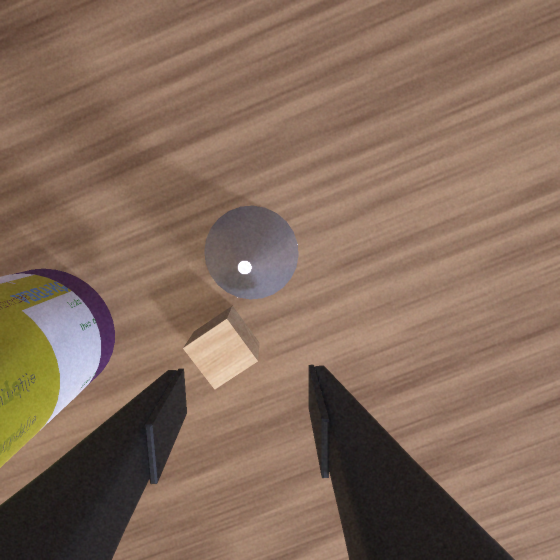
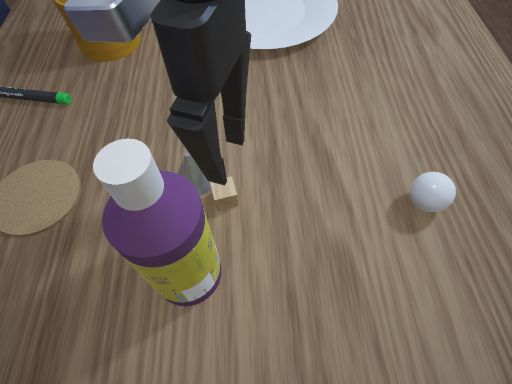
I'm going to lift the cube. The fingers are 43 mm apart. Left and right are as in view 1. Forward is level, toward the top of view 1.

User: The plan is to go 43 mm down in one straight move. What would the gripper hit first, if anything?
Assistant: The cube
